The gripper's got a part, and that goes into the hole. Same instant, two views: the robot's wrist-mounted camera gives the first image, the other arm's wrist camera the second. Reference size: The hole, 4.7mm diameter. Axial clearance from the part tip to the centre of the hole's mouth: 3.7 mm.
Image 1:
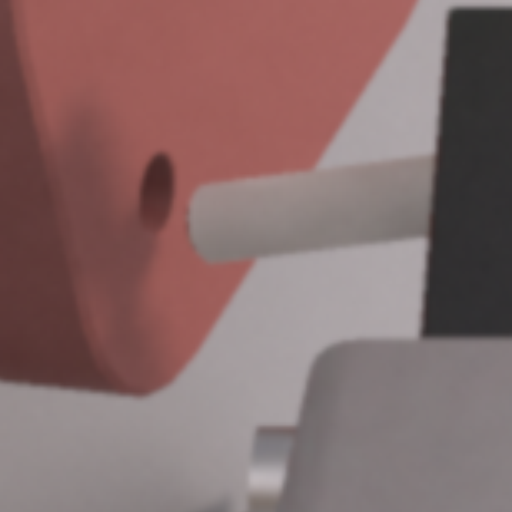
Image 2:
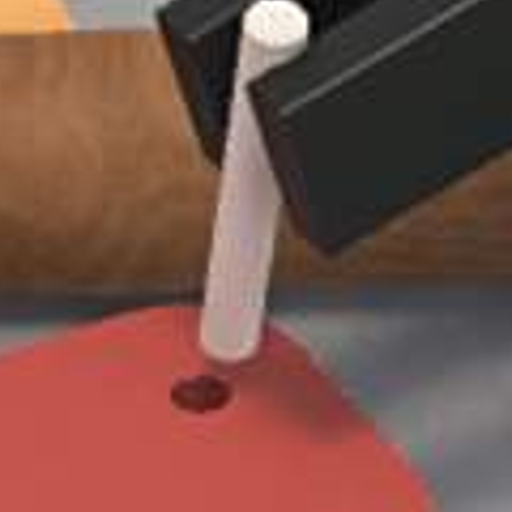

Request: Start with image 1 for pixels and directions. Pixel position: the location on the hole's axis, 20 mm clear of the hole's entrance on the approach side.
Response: [489, 223]

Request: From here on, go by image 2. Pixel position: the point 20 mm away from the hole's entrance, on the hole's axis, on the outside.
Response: [202, 165]

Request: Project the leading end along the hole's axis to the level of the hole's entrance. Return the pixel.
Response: [227, 383]

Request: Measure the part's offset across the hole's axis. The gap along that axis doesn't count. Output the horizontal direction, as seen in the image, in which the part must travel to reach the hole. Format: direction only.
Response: left

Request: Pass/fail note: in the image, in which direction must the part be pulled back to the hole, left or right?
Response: Left

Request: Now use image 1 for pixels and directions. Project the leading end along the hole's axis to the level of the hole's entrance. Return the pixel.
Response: [141, 219]

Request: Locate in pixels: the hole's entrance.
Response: [158, 194]

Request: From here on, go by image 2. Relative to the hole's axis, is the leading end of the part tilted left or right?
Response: Left

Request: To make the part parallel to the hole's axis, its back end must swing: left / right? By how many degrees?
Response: Left, 6°

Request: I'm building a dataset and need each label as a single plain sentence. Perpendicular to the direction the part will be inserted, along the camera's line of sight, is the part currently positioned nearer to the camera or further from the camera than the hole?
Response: It is positioned further from the camera.

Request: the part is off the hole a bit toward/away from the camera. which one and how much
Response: away, 1.2 mm

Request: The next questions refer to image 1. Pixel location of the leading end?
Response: [202, 225]

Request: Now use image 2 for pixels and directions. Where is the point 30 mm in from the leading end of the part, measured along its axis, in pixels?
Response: [273, 44]

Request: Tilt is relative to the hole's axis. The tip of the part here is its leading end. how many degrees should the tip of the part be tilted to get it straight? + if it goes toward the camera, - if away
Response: +12°

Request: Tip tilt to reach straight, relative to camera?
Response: 12° toward the camera.

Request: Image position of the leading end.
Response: [227, 342]

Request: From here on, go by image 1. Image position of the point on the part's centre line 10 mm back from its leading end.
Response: [359, 204]

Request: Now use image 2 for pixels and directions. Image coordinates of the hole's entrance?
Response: [200, 393]

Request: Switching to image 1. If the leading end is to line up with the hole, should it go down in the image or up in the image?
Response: Up

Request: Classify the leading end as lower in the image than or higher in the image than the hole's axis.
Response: Lower
